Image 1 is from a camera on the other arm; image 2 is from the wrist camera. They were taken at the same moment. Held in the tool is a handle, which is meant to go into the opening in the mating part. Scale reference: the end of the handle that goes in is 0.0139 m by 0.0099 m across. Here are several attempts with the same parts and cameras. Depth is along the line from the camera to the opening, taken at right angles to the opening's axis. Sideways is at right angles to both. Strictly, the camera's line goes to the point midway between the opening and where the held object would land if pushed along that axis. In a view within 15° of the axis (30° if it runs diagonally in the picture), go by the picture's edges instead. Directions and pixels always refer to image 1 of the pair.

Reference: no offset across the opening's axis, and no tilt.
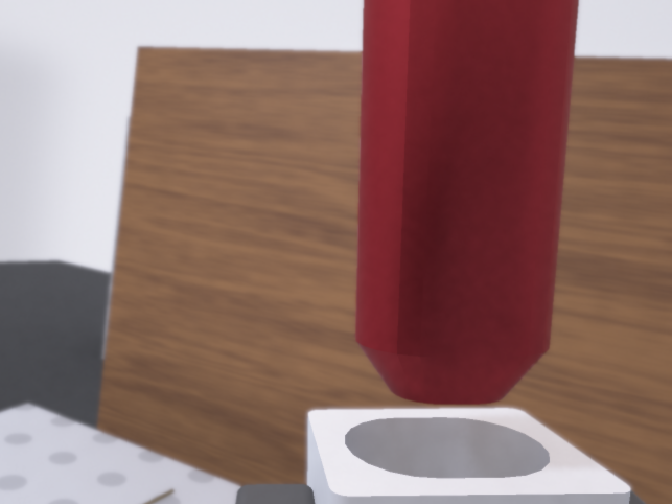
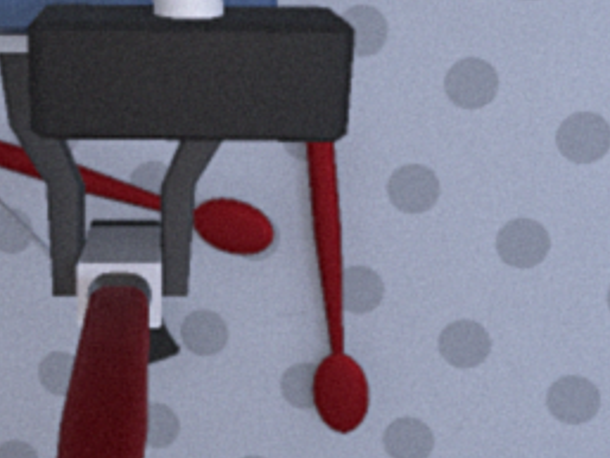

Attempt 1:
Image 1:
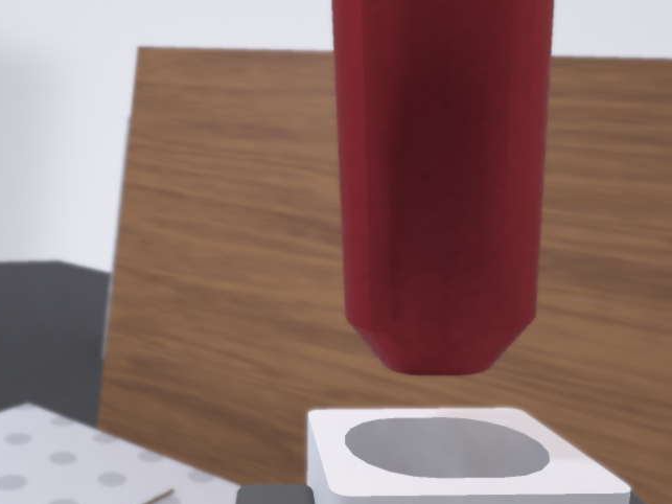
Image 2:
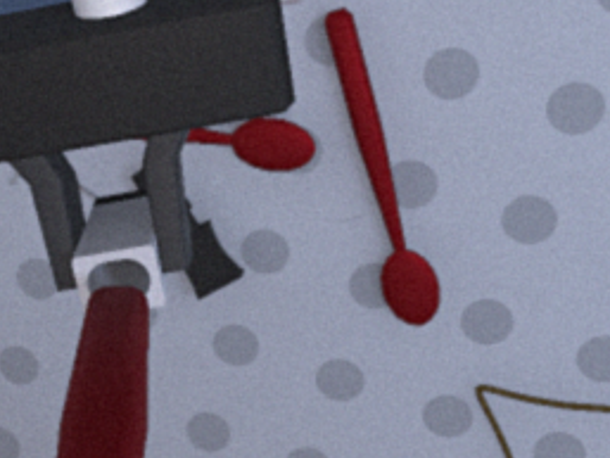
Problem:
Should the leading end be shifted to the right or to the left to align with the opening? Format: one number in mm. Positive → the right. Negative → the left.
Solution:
0.8
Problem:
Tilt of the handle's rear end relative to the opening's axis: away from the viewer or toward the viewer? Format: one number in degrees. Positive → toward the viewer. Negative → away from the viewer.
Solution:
8
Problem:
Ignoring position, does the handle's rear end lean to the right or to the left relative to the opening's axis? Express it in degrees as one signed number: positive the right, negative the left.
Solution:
-2
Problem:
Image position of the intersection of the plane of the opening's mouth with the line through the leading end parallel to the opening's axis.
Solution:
(431, 433)
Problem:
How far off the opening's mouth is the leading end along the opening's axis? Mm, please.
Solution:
6.1 mm

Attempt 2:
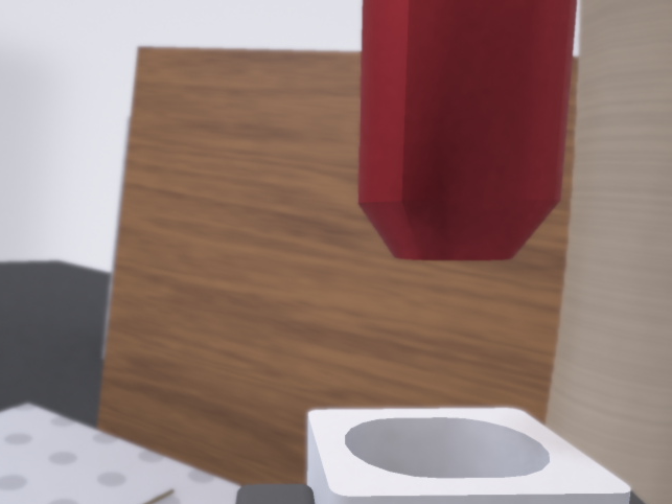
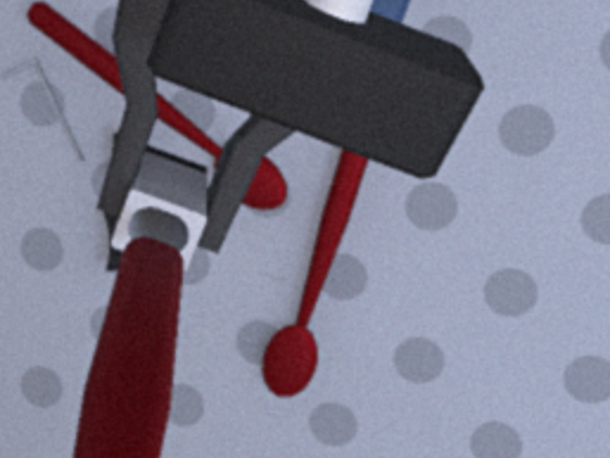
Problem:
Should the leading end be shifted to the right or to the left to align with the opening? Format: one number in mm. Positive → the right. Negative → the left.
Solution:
0.1
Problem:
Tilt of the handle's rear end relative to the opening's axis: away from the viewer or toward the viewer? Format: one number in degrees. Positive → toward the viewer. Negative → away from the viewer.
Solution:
0
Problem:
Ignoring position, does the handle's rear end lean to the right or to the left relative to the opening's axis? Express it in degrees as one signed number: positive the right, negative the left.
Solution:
0
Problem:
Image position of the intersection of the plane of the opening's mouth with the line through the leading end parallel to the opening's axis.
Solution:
(441, 443)
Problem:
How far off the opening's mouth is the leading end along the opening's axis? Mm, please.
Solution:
14.4 mm
